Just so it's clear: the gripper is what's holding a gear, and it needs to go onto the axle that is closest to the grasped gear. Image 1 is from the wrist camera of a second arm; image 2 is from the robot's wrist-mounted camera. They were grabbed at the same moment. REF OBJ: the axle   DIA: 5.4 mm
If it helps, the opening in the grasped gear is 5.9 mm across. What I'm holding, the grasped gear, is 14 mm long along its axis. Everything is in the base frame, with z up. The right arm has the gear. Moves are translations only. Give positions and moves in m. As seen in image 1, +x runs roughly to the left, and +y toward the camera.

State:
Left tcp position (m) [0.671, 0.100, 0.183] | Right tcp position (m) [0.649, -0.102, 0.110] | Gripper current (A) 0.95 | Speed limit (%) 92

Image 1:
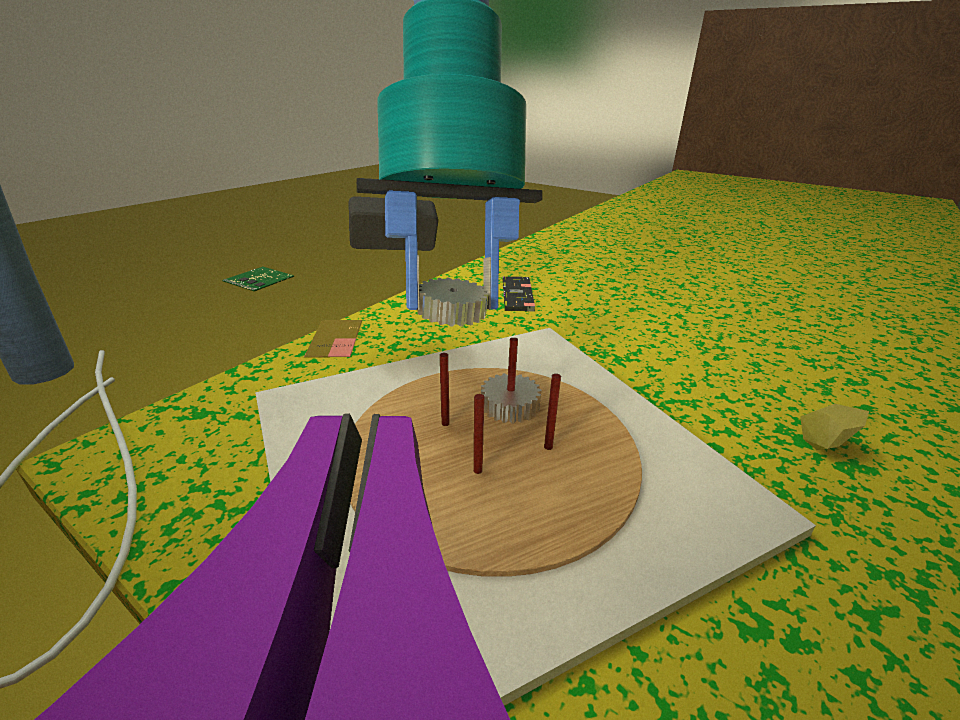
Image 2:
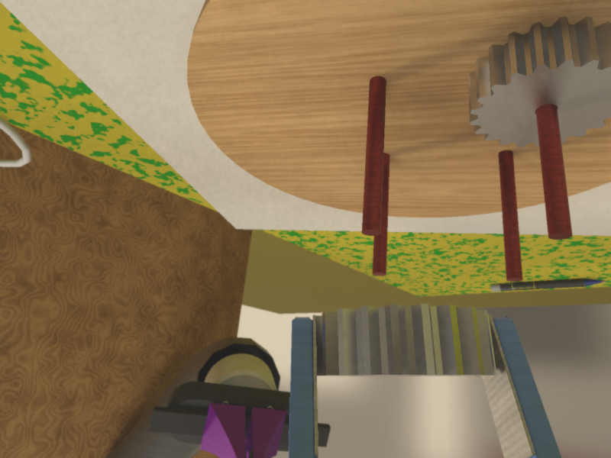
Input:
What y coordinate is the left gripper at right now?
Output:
0.100
